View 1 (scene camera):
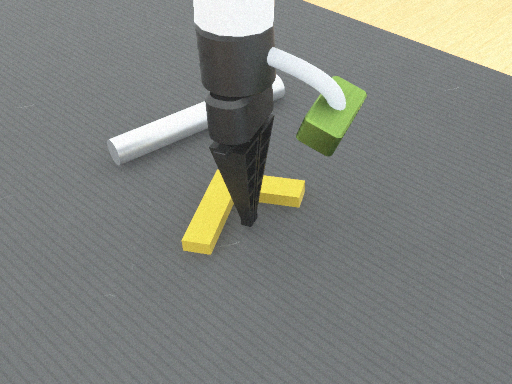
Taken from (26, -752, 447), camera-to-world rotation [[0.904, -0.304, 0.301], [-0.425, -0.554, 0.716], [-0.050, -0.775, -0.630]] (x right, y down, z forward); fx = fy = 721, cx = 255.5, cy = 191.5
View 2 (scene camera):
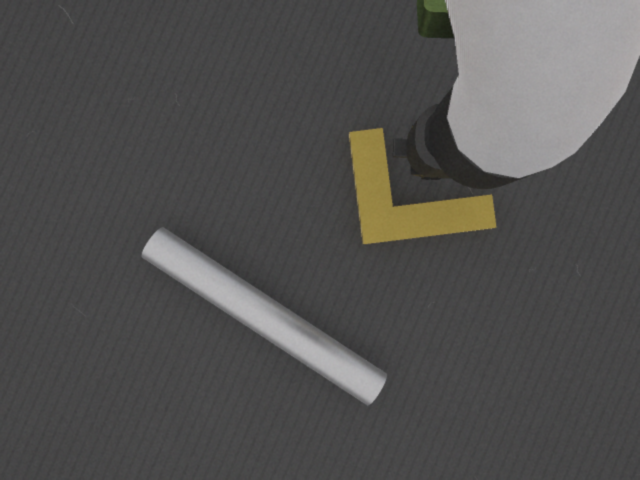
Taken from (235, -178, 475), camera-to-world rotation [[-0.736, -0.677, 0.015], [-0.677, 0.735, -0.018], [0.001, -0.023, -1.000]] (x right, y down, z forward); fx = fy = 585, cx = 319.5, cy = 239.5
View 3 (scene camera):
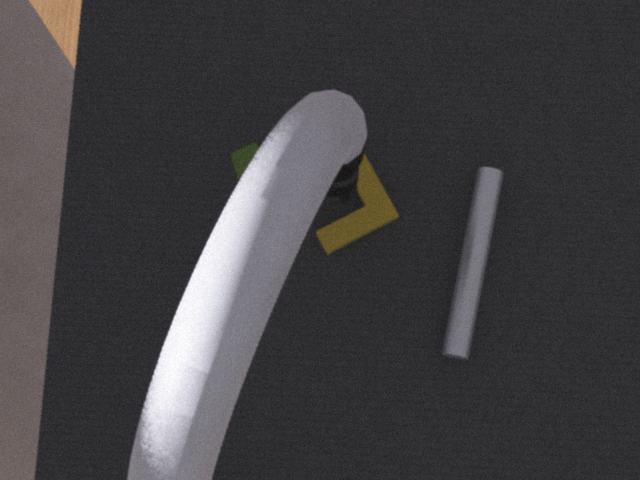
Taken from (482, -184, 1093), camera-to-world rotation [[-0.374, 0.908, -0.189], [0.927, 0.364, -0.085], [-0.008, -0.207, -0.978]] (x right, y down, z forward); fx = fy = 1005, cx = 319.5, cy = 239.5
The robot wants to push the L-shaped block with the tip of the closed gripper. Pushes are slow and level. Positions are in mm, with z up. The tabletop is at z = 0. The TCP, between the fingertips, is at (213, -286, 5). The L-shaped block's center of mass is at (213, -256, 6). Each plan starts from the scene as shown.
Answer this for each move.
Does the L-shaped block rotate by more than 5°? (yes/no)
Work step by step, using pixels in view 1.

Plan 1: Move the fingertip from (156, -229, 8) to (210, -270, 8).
Center of mass: (235, 202)
Path: (169, 203) to (239, 209)
Looking along the push, its line passes 13 mm right of the center of mass.
Pushing on the right turns it counterclockwise.
Answer: yes

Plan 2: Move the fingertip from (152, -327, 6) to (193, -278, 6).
Center of mass: (235, 202)
Path: (204, 270) to (225, 222)
Looking along the push, its line passes 1 mm left of the center of mass.
That leaves almost no lever to turn it.
Answer: no

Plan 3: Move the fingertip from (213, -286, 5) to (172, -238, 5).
Center of mass: (235, 202)
Path: (249, 221) to (188, 205)
Looking along the push, its line passes 19 mm left of the center of mass.
Pushing on the left turns it clockwise.
Answer: yes

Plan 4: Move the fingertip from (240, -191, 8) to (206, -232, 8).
Center of mass: (235, 202)
Path: (234, 157) to (219, 189)
Looking along the push, its line passes 21 mm right of the center of mass.
Pushing on the right turns it counterclockwise.
Answer: yes

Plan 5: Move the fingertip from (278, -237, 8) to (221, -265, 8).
Center of mass: (235, 202)
Path: (287, 169) to (248, 203)
Looking along the push, its line passes 13 mm left of the center of mass.
Pushing on the left turns it clockwise.
Answer: yes

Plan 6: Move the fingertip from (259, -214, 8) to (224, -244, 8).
Center of mass: (235, 202)
Path: (260, 163) to (241, 190)
Looking along the push, its line passes 2 mm right of the center of mass.
That leaves almost no lever to turn it.
Answer: no
